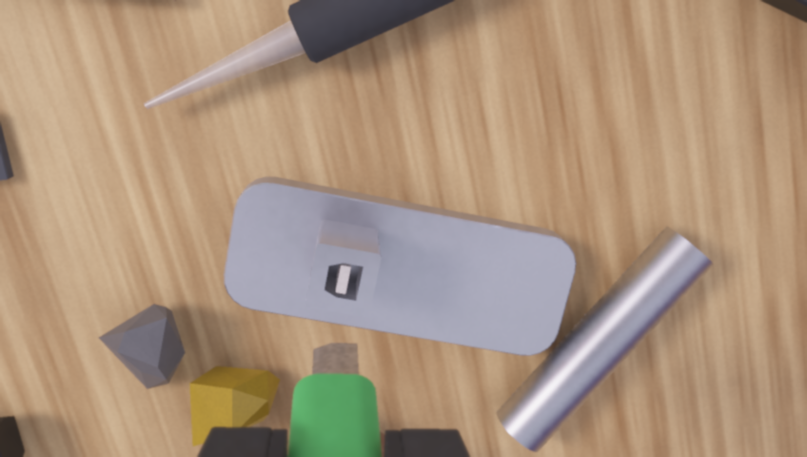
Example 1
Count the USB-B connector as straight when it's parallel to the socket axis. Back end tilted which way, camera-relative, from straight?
Away from the camera.

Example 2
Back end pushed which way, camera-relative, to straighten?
Toward the camera.

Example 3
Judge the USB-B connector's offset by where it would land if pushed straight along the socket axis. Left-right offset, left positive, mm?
0.9 mm

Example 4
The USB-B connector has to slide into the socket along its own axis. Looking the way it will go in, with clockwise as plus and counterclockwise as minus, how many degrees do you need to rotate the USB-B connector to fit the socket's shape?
+9°

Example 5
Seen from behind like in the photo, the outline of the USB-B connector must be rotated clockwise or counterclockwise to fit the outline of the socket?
clockwise
